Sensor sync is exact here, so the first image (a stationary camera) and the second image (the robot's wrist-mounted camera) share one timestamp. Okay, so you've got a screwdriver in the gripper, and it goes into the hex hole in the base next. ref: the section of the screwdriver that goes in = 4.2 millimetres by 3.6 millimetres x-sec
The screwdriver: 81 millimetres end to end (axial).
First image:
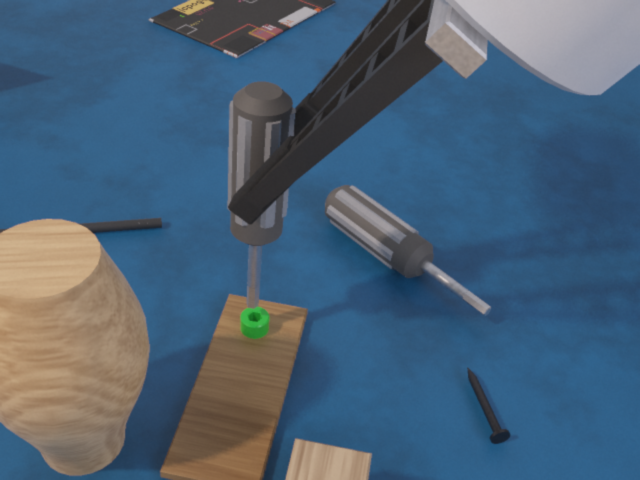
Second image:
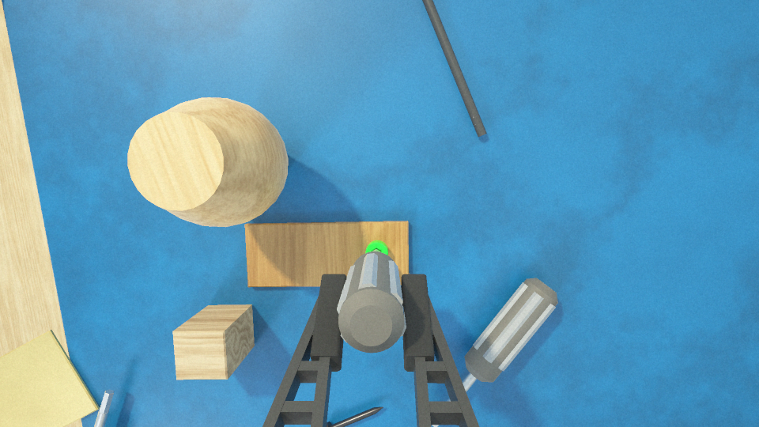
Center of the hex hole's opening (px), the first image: [255, 316]
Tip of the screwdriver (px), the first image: [252, 305]
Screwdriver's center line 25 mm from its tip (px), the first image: [255, 249]
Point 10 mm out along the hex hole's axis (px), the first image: [255, 295]
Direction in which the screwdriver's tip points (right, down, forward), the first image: [-0.09, 0.76, 0.64]
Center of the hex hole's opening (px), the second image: [376, 253]
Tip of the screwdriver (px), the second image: [376, 253]
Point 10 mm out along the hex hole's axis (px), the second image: [375, 258]
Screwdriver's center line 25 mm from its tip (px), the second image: [375, 268]
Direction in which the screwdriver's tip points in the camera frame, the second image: [0.01, -0.12, 0.99]
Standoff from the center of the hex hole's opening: 5 mm
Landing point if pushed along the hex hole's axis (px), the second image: [376, 251]
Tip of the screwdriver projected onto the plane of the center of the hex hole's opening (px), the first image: [252, 315]
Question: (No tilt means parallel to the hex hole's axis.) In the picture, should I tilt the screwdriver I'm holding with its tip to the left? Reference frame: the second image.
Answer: No
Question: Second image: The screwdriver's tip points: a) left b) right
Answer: a
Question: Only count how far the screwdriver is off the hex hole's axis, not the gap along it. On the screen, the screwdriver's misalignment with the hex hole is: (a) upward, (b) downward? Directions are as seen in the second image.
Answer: (a) upward
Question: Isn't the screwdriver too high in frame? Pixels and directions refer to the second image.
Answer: Yes
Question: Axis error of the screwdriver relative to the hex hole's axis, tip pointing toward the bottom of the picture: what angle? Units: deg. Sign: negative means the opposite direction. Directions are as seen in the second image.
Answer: -1
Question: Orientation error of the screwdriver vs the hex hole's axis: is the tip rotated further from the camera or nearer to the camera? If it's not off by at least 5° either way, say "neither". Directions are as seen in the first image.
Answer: neither
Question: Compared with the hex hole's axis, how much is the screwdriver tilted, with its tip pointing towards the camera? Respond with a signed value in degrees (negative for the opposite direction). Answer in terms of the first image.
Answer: +1
